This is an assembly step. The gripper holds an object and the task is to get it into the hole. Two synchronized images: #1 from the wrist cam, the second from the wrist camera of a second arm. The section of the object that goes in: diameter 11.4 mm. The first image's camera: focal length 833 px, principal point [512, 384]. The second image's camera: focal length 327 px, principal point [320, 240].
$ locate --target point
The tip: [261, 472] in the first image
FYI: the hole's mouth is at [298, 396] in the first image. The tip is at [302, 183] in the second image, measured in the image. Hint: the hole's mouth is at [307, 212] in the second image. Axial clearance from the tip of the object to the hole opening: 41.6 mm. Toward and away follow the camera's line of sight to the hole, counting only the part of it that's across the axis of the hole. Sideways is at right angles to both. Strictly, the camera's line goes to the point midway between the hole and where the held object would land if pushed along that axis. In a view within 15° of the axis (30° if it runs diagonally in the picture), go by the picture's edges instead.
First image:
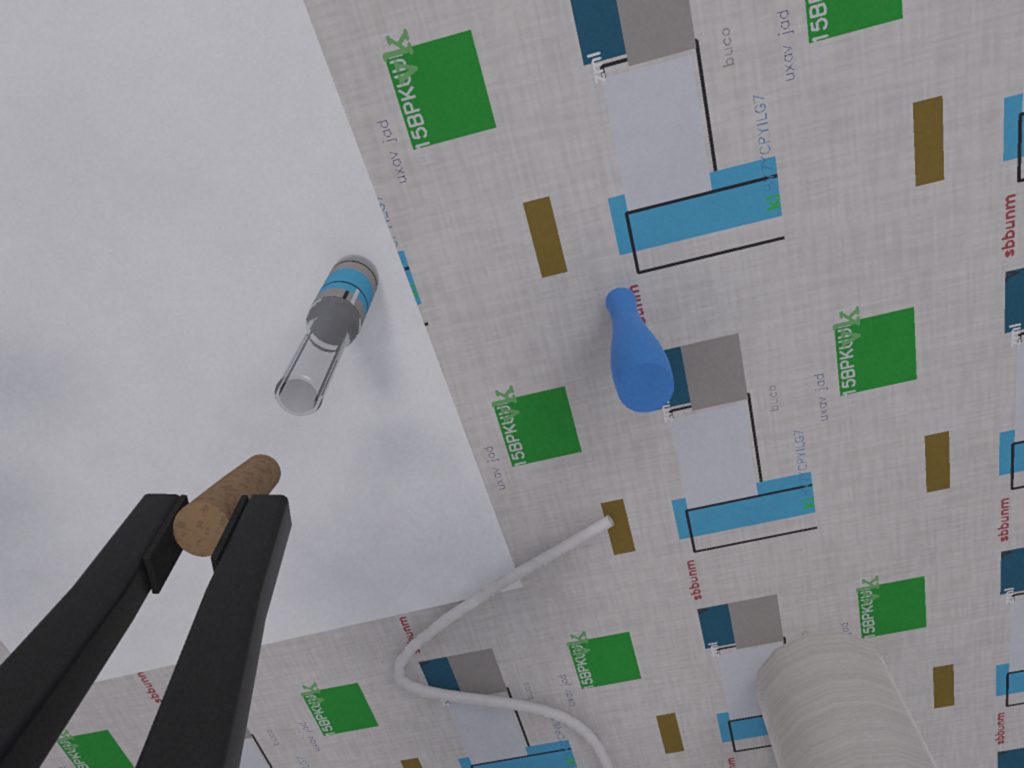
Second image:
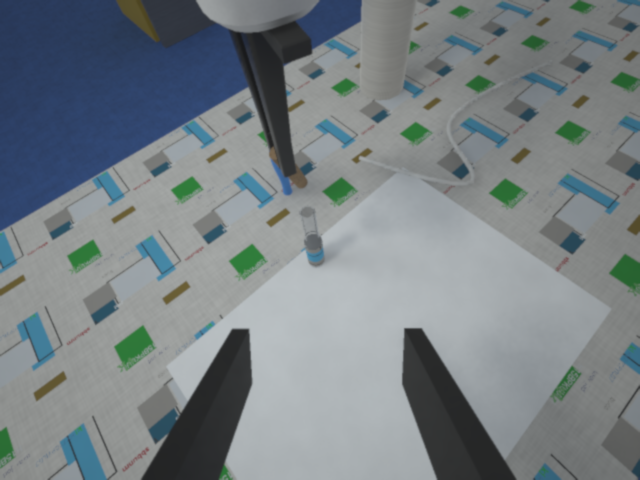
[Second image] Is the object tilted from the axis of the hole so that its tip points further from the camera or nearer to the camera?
Further
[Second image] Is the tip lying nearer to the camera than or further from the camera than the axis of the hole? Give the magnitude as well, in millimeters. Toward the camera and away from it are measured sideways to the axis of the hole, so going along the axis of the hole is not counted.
0.0 mm
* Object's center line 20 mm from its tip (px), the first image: [237, 495]
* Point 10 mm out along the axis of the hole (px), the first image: [290, 412]
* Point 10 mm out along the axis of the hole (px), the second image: [306, 205]
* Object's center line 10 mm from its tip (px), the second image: [296, 176]
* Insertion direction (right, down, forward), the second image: [0.07, 0.49, 0.87]
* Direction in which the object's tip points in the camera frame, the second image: [0.35, 0.34, 0.87]
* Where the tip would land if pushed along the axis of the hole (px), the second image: [307, 211]
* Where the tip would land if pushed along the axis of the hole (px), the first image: [298, 396]
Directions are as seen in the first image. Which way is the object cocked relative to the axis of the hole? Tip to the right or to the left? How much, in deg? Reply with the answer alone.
8° right
